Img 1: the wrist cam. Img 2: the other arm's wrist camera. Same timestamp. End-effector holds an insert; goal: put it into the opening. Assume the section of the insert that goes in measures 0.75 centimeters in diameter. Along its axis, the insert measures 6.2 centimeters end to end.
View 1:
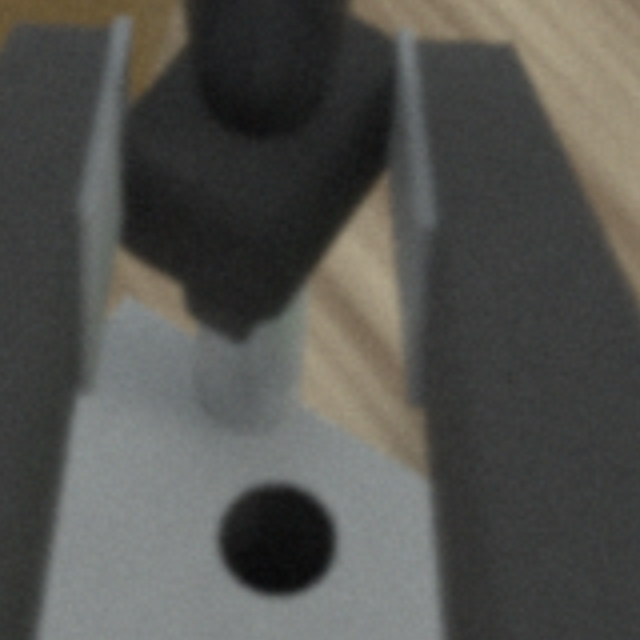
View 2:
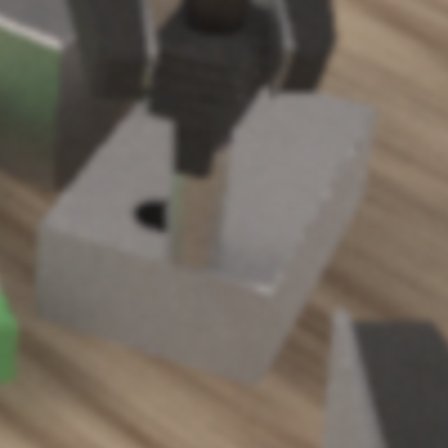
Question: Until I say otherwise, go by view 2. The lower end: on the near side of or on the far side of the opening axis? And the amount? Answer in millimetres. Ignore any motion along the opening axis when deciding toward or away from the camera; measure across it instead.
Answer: 10 mm to the near side
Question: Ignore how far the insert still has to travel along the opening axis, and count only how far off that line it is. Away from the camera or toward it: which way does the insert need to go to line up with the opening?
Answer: away
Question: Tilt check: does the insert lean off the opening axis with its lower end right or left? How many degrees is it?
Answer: 1° right
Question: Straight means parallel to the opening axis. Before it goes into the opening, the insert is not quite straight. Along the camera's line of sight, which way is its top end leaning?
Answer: Away from the camera
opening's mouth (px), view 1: x=277, y=538
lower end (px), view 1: x=248, y=386
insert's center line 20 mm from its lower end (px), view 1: x=255, y=227
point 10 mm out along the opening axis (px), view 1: x=282, y=460
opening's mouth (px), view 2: x=161, y=215
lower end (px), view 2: x=193, y=253
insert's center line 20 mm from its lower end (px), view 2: x=204, y=124
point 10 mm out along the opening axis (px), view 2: x=166, y=155
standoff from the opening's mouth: 1 mm
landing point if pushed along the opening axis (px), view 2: x=192, y=259
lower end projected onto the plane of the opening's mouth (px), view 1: x=248, y=394
